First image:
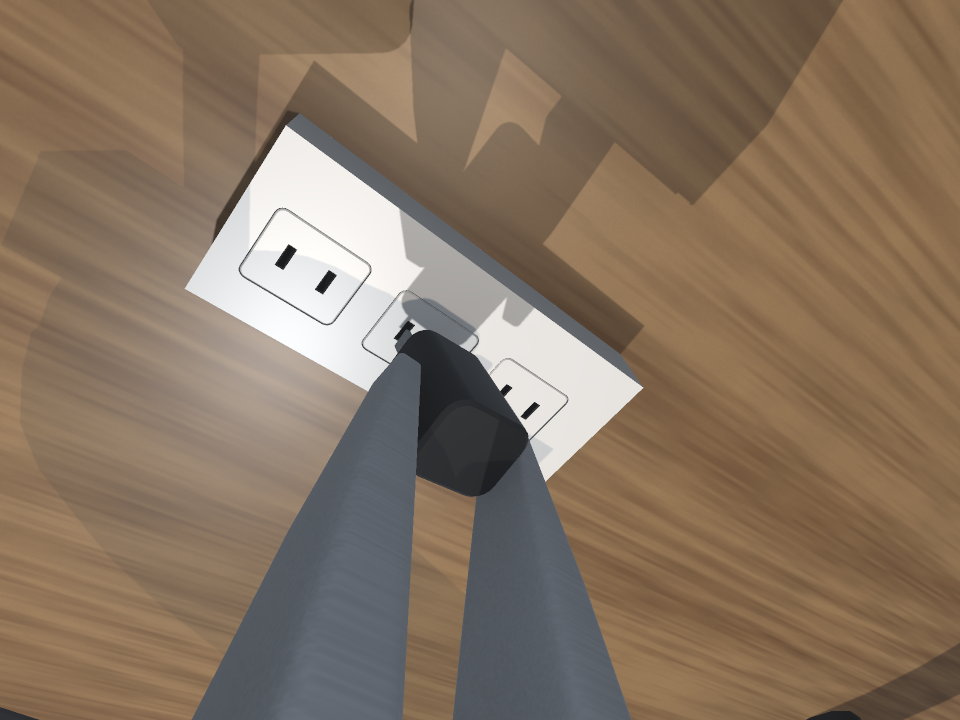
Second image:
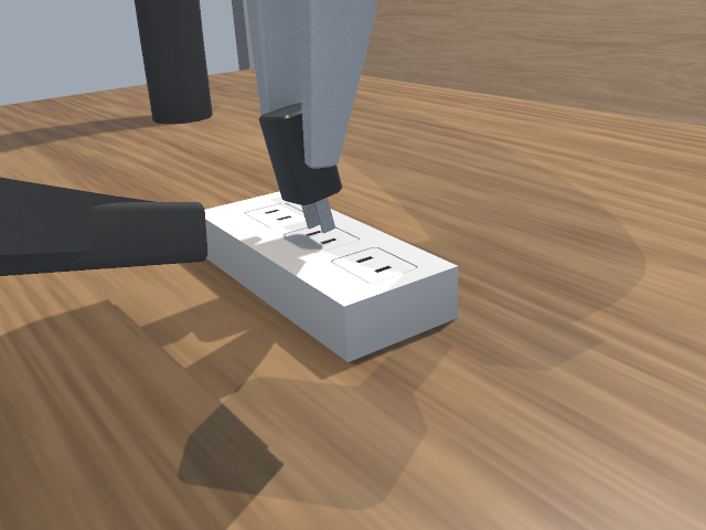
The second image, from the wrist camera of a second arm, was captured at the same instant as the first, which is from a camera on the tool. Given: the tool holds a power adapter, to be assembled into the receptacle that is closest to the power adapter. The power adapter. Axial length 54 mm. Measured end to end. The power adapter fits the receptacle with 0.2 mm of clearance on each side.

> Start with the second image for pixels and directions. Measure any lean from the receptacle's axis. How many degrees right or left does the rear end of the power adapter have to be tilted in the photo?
11° right.

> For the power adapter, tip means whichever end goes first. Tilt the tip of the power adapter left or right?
Left

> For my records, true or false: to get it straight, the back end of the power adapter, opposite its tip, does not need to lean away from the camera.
True

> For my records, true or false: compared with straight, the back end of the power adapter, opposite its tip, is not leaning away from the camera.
False

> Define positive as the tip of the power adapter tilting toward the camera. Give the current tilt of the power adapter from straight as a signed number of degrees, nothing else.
2

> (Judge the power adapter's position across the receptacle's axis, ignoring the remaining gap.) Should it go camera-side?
No.

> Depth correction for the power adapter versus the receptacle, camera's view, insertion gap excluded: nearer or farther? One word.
farther
